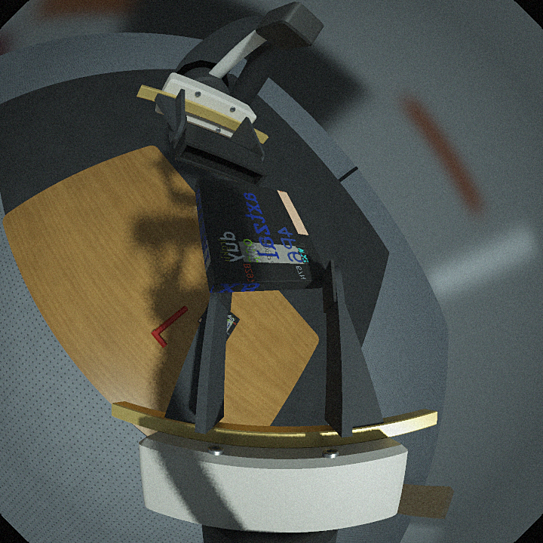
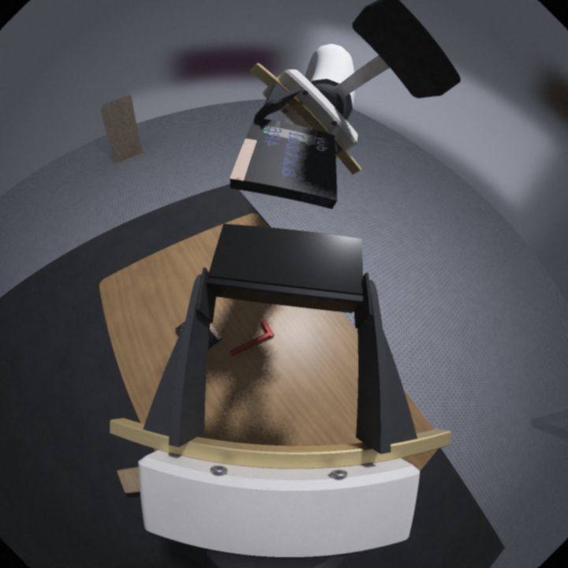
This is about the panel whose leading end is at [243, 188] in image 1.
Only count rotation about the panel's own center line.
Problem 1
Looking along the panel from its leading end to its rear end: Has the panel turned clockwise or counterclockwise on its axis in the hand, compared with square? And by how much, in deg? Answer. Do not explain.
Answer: 29 deg counterclockwise
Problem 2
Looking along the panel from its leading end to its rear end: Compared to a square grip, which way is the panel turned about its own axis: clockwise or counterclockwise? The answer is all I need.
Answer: counterclockwise
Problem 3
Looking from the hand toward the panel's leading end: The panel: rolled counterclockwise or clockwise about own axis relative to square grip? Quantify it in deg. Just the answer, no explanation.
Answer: 29 deg clockwise
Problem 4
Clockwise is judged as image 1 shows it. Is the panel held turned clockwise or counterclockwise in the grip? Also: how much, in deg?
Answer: 29 deg clockwise
